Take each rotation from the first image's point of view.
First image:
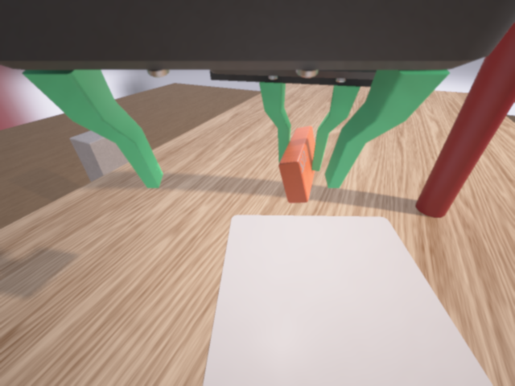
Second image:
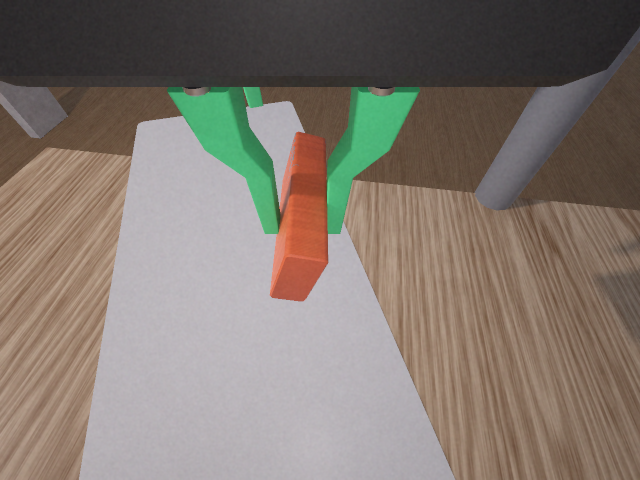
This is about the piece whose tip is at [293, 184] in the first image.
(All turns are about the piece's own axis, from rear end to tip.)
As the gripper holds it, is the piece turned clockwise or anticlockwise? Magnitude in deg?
Anticlockwise, 15.9 deg
